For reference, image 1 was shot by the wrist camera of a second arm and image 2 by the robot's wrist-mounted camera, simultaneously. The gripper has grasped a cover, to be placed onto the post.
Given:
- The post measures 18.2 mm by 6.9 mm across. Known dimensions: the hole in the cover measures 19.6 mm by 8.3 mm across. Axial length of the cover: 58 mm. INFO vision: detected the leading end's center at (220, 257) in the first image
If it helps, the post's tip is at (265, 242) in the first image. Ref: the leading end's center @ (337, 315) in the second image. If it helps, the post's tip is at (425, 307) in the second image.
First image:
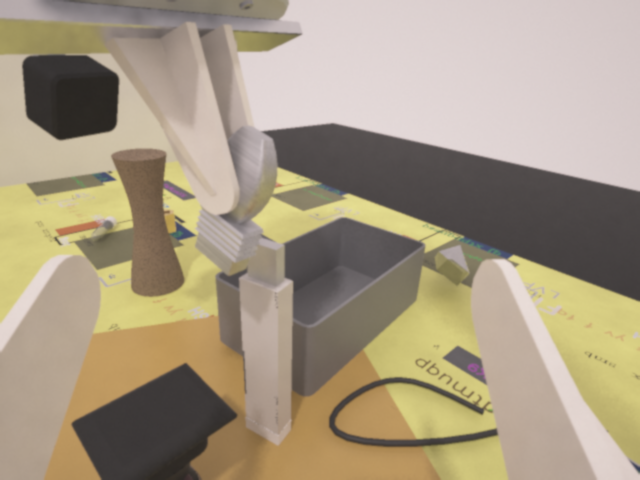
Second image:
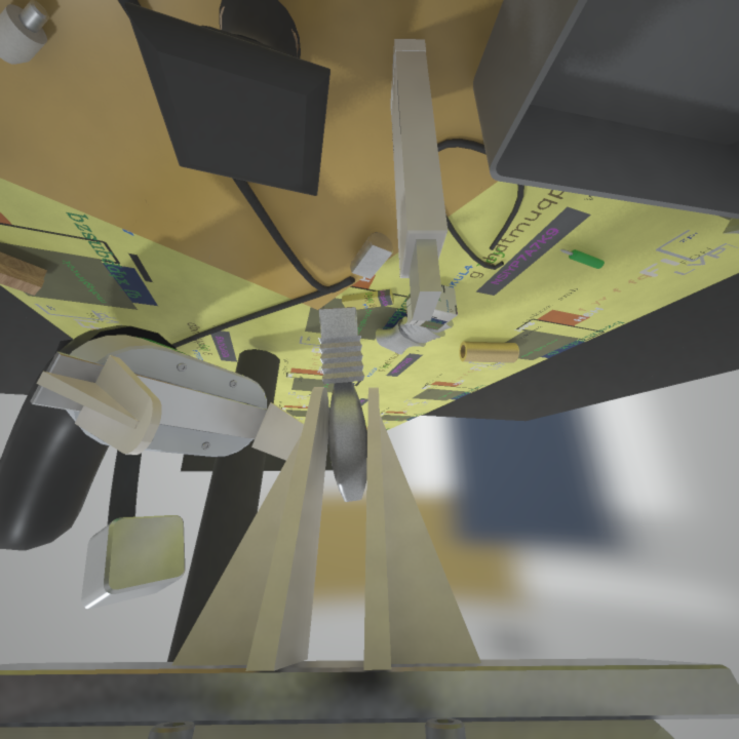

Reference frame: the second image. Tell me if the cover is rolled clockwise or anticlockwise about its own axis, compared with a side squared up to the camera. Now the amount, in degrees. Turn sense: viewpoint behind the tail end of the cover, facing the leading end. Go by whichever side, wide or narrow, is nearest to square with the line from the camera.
Clockwise, 1 degree

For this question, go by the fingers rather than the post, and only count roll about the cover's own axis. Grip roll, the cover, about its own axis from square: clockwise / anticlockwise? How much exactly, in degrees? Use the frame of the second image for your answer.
Clockwise, 6 degrees

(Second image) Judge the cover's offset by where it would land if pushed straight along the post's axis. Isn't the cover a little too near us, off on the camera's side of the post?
Yes

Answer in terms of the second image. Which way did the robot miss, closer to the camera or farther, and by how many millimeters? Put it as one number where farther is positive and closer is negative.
-3 mm

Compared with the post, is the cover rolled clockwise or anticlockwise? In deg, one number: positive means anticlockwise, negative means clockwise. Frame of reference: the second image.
-5

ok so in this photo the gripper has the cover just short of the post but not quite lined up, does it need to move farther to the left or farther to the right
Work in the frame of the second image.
farther to the right

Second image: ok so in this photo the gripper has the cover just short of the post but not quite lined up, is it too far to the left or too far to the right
too far to the left

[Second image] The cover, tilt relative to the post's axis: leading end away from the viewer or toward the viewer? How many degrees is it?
Toward, 19 degrees

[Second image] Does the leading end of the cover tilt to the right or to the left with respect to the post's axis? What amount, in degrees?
Left, 3 degrees

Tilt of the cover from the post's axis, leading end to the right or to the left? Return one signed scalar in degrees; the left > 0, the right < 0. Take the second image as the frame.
3

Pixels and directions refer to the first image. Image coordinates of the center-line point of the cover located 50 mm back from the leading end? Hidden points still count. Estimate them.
(251, 153)

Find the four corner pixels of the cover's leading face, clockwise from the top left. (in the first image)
(193, 246), (213, 240), (246, 268), (228, 276)

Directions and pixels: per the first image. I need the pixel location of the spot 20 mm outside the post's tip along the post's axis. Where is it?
(264, 204)

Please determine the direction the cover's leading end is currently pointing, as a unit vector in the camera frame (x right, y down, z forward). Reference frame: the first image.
[-0.36, 0.80, 0.48]

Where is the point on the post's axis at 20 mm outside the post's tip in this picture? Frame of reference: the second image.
(430, 361)

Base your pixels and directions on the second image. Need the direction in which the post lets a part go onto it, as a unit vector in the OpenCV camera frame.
[-0.02, -0.94, 0.34]

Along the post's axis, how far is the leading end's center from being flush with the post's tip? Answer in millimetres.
4 mm

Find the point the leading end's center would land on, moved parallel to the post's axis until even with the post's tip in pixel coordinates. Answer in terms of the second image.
(337, 305)

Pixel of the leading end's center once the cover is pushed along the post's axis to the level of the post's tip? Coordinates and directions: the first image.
(221, 265)
